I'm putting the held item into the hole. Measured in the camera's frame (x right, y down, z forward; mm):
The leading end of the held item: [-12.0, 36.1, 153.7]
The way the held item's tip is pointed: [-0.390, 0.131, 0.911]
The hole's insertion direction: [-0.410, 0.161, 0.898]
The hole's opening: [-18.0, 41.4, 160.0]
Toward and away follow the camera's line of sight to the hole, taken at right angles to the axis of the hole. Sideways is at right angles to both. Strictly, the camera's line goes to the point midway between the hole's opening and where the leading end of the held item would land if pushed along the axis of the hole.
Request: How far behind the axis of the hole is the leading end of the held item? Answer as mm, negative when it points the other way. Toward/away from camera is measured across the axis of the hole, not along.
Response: +2

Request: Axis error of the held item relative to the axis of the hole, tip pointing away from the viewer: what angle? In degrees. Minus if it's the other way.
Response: +1

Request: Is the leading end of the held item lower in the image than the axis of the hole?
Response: No

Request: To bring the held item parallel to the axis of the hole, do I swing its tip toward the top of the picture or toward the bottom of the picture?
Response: Down
